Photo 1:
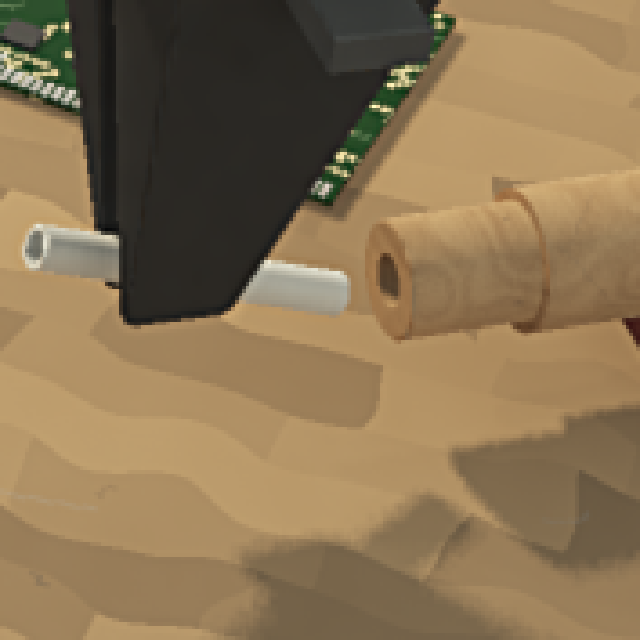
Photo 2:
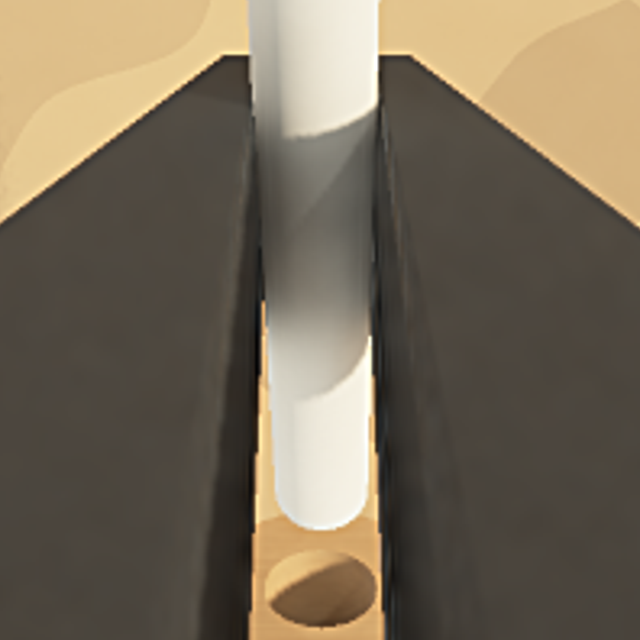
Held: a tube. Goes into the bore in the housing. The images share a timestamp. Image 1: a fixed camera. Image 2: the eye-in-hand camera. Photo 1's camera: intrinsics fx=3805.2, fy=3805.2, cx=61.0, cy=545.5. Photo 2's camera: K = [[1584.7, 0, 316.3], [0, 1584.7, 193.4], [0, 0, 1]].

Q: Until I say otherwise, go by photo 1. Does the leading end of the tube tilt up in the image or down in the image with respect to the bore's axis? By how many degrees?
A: Down, 14 degrees
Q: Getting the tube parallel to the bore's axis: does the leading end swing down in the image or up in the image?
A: Up
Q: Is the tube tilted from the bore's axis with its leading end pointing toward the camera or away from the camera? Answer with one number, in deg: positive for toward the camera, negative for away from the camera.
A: -15
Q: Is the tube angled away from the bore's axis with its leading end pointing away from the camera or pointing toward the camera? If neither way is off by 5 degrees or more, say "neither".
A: Away
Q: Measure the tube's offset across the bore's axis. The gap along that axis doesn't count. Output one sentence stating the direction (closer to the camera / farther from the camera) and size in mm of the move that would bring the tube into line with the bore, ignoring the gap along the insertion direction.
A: Move it 1 mm closer to the camera.
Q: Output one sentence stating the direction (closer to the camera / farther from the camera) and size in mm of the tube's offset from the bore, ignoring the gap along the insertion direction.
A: The tube is 1 mm farther from the camera.
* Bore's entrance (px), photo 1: (388, 280)
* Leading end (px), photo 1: (336, 294)
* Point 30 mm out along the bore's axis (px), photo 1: (208, 307)
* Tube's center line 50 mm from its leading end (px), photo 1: (63, 251)
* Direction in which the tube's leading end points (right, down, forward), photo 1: [0.85, 0.09, 0.52]
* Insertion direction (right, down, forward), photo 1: [0.95, -0.16, 0.29]
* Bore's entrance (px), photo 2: (320, 587)
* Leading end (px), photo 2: (321, 488)
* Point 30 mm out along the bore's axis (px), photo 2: (321, 248)
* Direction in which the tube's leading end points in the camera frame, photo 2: [0.01, 0.67, 0.75]
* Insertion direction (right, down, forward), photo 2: [0.00, 0.88, 0.47]
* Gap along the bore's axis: 9 mm
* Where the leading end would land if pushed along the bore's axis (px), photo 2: (321, 576)
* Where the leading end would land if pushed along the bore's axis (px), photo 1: (387, 286)
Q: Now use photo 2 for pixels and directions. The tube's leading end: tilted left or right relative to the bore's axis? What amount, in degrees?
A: Right, 1 degree
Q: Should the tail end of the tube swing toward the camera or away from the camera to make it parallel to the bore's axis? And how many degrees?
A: Away, 20 degrees
